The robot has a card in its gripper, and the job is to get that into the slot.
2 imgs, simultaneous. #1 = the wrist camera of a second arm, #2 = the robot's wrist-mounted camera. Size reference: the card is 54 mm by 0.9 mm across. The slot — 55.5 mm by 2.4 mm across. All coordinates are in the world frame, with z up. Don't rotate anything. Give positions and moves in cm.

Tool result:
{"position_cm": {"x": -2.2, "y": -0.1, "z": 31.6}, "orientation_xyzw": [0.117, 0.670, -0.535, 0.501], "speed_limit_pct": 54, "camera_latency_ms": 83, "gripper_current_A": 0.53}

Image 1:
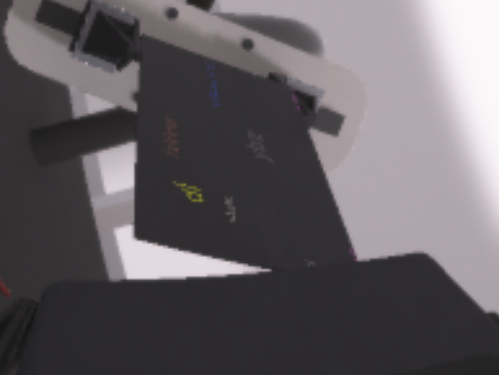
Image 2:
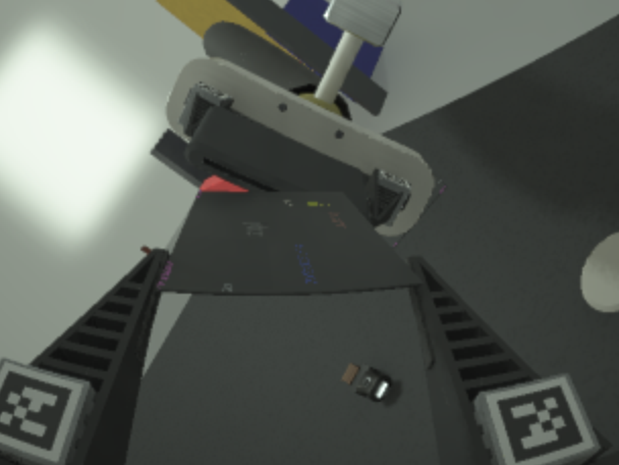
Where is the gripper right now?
{"x": -2.2, "y": -0.1, "z": 31.6}
